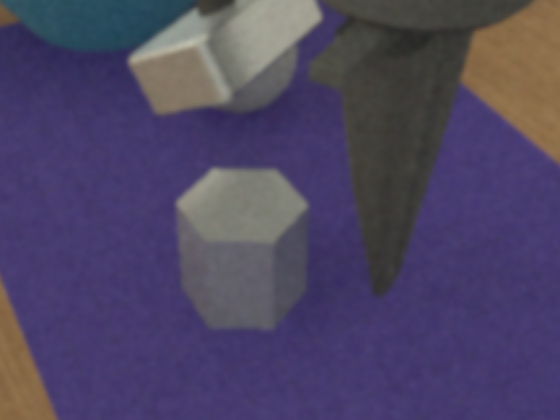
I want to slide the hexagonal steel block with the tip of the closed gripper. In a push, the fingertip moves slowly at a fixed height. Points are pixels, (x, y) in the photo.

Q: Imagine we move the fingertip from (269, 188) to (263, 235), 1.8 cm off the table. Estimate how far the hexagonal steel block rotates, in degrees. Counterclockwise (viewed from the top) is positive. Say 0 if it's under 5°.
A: -10
